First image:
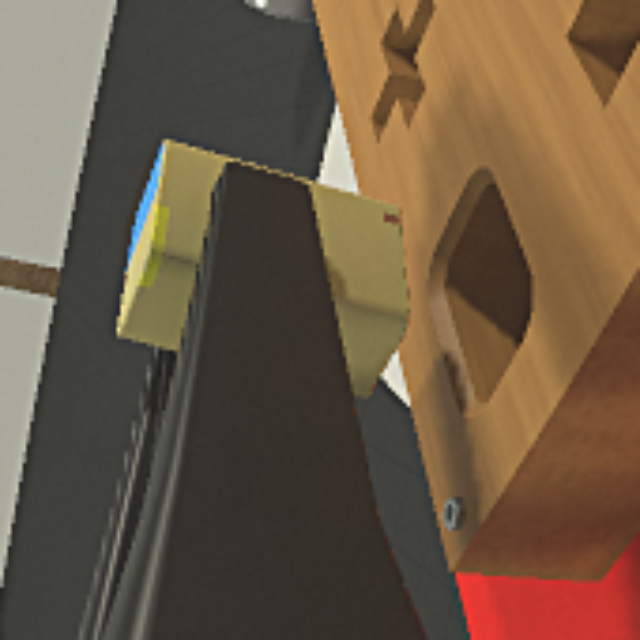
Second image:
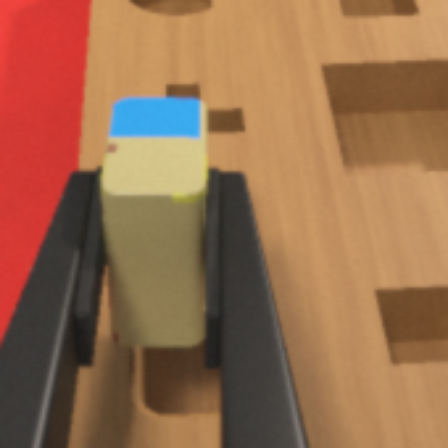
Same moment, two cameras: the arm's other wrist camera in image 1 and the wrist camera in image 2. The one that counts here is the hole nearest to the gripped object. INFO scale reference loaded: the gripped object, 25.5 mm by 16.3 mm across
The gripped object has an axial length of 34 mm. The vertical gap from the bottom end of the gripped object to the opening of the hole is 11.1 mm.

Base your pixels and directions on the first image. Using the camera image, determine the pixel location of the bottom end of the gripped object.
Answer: [382, 300]
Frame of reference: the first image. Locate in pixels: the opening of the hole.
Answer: [475, 289]
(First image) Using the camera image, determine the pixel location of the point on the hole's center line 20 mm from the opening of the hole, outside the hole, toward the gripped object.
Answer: [336, 264]
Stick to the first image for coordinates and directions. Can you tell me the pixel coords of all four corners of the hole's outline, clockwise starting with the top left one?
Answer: [480, 166], [533, 305], [469, 419], [428, 275]
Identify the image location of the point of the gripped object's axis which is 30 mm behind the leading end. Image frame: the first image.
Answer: [168, 242]
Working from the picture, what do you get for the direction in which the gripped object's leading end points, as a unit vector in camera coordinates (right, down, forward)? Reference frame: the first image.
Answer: [0.94, 0.29, 0.16]
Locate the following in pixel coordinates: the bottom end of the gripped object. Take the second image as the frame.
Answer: [160, 290]
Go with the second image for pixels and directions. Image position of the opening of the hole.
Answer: [194, 335]
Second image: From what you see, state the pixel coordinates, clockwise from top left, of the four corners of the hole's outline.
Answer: [139, 274], [242, 269], [255, 404], [138, 410]
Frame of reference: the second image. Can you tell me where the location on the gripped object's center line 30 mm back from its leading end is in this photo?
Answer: [157, 159]
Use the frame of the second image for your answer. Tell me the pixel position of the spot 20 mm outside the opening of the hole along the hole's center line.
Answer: [191, 263]
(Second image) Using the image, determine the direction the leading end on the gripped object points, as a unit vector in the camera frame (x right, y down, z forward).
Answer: [-0.01, 0.87, 0.49]
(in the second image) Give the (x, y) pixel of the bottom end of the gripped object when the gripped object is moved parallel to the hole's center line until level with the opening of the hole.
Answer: [162, 329]
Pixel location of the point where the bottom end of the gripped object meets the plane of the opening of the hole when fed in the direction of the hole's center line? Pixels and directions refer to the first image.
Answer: [457, 312]
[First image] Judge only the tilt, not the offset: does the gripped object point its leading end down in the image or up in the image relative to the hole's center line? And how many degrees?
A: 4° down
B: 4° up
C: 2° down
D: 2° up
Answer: A
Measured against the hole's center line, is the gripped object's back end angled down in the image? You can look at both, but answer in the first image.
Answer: No
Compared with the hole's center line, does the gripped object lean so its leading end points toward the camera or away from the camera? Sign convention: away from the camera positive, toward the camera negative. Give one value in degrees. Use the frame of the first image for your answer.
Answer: -4
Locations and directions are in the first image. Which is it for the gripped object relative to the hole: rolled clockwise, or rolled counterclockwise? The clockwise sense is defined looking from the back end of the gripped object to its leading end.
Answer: Clockwise
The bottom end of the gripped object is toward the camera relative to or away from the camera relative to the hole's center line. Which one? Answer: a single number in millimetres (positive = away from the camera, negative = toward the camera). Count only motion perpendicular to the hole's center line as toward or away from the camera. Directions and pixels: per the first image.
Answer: 4.9
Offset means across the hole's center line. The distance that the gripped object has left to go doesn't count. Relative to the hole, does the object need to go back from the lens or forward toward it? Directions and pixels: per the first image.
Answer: Forward toward the lens, 4.9 mm.
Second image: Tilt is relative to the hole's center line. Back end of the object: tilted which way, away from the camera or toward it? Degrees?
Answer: Away from the camera, 6°
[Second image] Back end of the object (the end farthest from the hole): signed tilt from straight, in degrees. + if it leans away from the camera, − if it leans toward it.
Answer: 6°
